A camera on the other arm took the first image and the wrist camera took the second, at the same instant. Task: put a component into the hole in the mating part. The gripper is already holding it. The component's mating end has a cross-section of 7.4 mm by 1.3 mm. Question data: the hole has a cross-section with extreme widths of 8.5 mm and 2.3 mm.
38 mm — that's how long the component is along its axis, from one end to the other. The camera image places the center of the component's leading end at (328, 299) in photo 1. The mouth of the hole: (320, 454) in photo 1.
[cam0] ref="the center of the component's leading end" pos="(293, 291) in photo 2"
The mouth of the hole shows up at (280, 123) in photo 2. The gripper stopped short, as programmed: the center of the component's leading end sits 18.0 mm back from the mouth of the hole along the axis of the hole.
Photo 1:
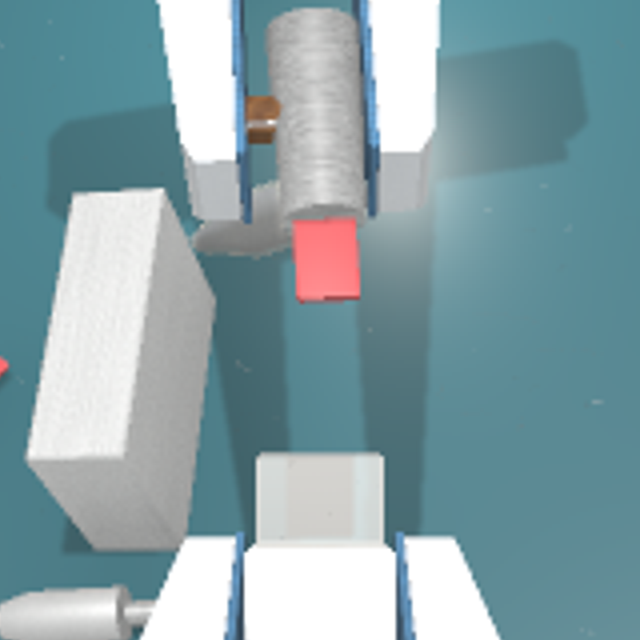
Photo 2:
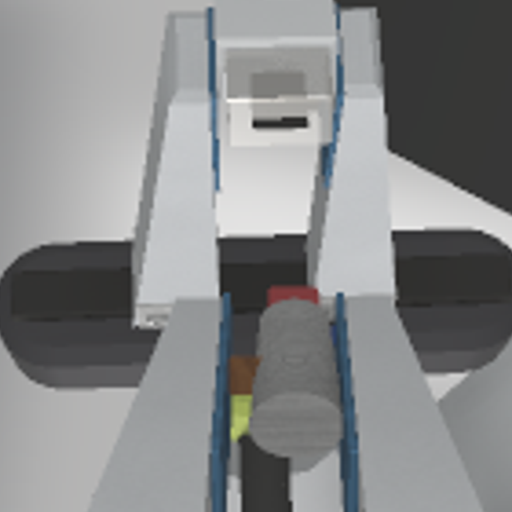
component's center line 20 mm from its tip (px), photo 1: (320, 154)
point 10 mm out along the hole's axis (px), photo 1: (320, 376)
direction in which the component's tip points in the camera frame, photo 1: [0.05, 0.92, -0.38]
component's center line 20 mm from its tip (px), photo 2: (295, 355)
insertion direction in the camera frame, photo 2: [-0.06, -0.72, 0.69]
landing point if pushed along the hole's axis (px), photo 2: (286, 204)
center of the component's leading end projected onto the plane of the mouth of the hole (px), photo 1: (328, 454)
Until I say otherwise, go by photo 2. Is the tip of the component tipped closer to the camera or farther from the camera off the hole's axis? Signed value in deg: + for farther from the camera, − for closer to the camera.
23
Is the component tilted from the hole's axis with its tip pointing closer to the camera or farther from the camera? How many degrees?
23 degrees farther
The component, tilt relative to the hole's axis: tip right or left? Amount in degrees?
1 degree right
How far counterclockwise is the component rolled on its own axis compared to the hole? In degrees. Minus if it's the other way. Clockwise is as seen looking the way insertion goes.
0
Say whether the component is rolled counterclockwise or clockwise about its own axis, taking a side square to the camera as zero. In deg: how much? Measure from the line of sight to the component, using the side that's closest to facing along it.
1 degree clockwise
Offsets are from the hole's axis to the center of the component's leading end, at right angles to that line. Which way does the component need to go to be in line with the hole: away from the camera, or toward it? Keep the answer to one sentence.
It needs to go toward the camera.
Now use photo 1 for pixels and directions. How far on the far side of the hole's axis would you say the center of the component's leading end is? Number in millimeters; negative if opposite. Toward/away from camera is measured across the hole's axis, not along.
-17
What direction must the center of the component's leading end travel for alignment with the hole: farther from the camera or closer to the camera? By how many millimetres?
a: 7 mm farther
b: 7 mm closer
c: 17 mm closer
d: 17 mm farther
d
